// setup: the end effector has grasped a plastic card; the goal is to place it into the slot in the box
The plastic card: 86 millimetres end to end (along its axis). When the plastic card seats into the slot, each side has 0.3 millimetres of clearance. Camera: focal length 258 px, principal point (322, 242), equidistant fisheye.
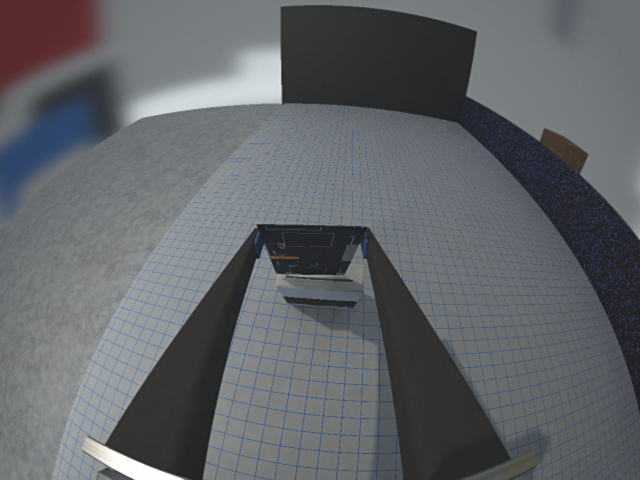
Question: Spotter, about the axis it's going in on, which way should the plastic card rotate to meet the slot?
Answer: Clockwise

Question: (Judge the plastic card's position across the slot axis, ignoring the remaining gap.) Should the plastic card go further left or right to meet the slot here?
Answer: right

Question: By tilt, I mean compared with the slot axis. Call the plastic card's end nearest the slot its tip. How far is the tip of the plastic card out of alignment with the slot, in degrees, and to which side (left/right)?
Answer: 3 degrees, left

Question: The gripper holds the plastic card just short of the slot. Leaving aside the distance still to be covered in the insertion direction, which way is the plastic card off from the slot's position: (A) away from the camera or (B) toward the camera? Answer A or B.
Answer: A

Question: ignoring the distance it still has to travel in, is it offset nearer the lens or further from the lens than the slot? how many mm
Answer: further from the lens, 3.3 mm

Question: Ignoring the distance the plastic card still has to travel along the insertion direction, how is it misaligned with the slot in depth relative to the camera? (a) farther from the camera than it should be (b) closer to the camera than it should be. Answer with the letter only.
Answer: a
